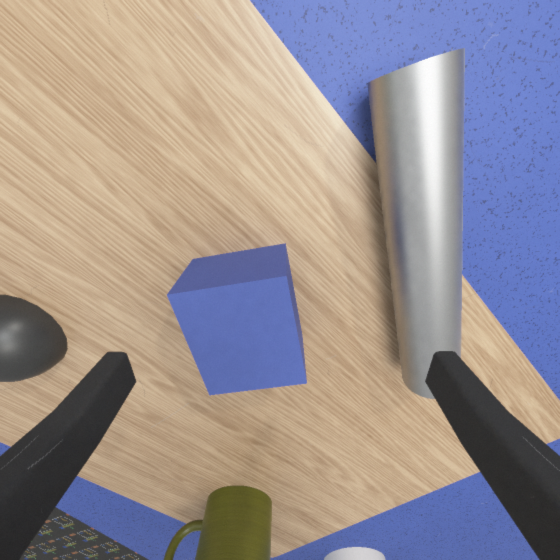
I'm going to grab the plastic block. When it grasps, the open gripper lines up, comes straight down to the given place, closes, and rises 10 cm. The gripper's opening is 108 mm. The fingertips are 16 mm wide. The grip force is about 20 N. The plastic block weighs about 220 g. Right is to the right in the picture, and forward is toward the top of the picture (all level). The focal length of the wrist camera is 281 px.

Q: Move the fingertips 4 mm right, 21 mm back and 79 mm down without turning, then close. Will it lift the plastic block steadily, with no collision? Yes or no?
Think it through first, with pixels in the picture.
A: Open fingertips: [204, 301] and [370, 301]
Their height above the table: 21 mm
Way in: a finger hits the plastic block at [193, 337].
Answer: No

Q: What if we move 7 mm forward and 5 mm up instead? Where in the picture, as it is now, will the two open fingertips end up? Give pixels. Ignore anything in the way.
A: [119, 365] and [441, 365]

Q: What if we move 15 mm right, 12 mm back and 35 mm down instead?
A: [202, 333] and [421, 333]

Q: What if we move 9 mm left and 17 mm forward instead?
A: [93, 329] and [415, 329]

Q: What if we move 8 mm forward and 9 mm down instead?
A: [138, 335] and [423, 334]

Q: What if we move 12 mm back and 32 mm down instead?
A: [170, 337] and [393, 336]

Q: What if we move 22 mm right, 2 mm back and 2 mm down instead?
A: [193, 368] and [483, 368]

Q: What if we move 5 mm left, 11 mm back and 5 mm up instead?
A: [118, 399] and [413, 399]

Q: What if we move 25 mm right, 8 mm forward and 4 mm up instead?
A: [194, 358] and [515, 357]
